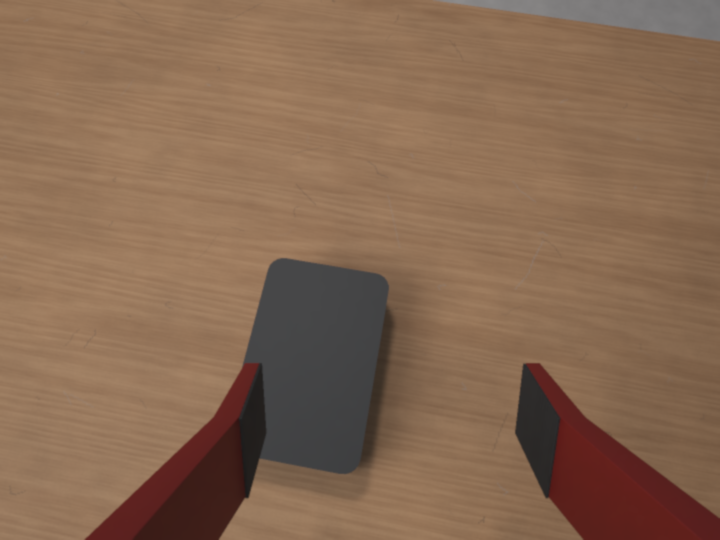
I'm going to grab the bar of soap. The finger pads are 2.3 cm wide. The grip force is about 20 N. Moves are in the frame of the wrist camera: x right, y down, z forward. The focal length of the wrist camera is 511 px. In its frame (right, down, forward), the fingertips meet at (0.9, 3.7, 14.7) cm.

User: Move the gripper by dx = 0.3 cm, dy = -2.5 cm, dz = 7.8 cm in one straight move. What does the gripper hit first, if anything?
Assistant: Nothing
